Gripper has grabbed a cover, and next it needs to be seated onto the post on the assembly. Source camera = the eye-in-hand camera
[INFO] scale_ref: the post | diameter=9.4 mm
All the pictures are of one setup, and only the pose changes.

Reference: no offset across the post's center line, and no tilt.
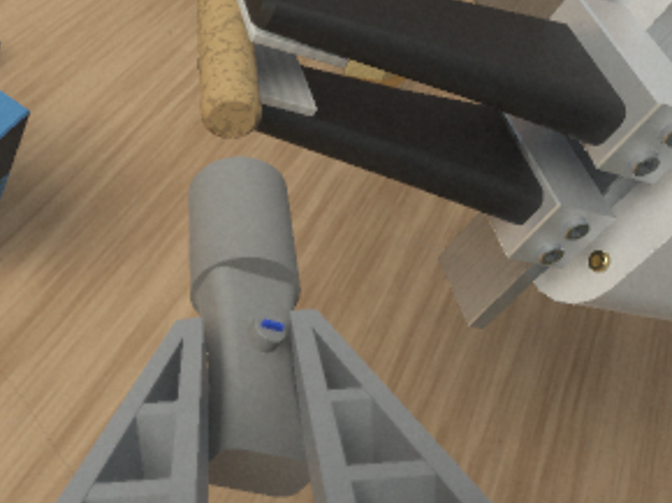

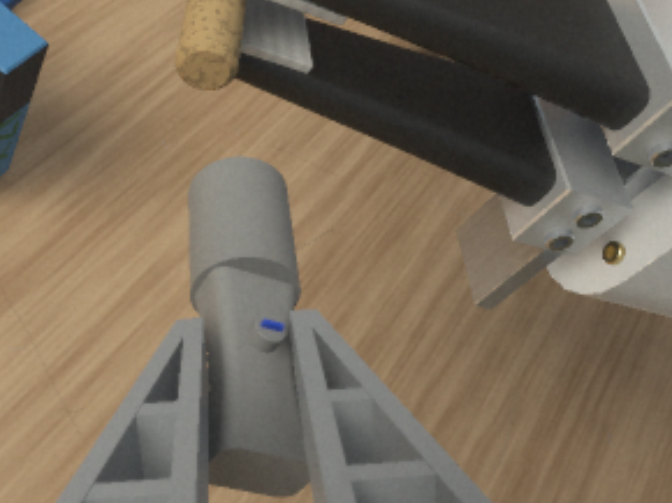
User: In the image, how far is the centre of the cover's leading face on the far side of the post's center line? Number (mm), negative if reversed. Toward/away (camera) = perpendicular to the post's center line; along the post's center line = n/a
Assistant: 6.2

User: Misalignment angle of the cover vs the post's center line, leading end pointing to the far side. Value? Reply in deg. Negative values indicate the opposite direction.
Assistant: 5

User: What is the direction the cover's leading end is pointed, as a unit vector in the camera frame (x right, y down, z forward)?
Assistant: [-0.04, -0.72, 0.69]

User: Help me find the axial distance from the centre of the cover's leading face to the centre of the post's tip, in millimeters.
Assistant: 18.0

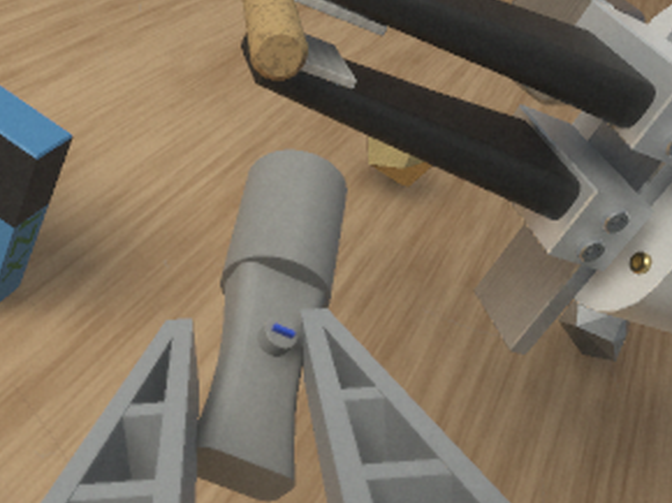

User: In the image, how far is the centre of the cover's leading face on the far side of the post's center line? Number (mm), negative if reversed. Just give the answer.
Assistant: 7.3

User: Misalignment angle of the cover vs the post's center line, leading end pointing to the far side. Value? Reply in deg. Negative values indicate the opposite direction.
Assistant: -13

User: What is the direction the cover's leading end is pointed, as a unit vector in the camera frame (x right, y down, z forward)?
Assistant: [0.20, -0.75, 0.63]

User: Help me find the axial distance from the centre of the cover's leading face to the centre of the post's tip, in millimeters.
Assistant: 28.5

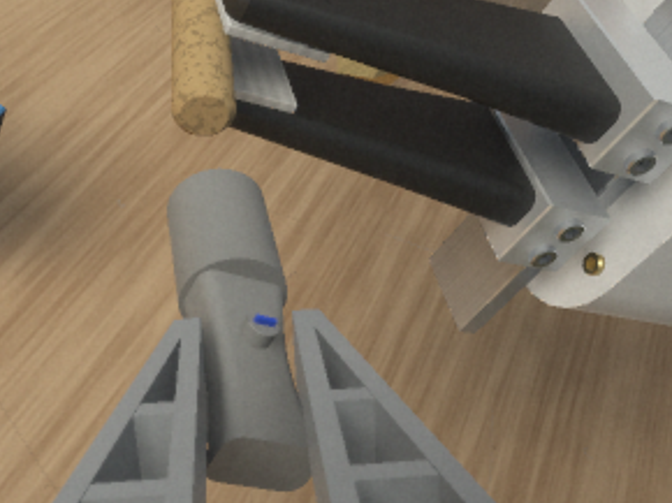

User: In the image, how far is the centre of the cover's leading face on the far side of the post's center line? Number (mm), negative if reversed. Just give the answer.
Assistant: 7.1

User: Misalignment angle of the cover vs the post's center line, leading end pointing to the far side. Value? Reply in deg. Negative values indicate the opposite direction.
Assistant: 5

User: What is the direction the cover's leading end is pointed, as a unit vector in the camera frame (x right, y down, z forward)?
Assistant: [-0.13, -0.65, 0.75]

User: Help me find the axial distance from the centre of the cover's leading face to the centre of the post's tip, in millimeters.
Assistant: 12.0

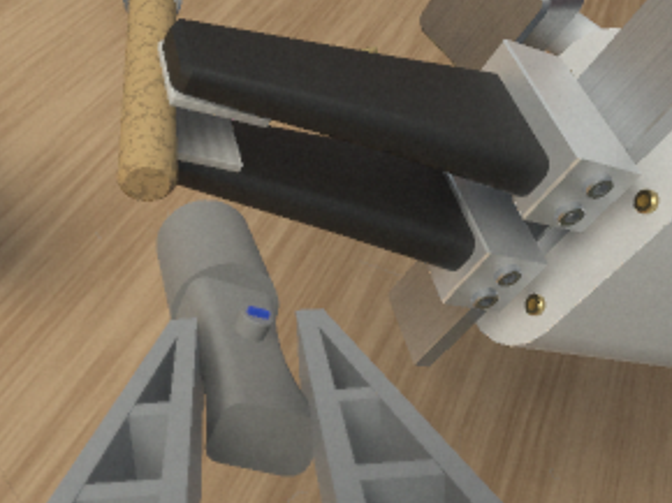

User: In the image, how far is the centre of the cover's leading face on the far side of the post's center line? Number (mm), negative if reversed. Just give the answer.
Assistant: -1.2

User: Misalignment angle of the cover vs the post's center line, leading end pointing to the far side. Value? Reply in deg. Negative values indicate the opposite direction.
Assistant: 18

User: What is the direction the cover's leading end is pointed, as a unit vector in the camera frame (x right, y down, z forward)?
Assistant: [-0.17, -0.47, 0.87]

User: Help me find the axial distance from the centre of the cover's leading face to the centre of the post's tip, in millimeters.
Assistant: 13.9
